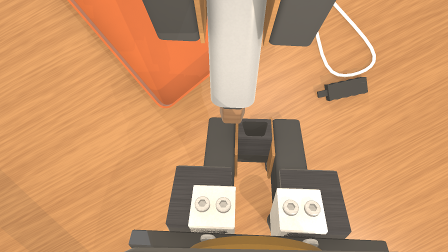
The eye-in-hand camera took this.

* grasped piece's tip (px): (231, 117)
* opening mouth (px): (254, 128)
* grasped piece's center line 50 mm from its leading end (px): (236, 9)
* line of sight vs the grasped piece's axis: 43 degrees
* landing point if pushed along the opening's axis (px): (232, 124)
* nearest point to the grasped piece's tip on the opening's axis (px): (255, 121)
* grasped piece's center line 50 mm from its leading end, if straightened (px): (231, 20)
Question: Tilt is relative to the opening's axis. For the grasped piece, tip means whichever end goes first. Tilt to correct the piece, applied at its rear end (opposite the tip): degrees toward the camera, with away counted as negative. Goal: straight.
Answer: 7°
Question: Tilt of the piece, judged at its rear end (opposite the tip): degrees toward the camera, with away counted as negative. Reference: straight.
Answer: -7°
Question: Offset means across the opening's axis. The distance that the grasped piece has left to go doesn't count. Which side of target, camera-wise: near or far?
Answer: Far.
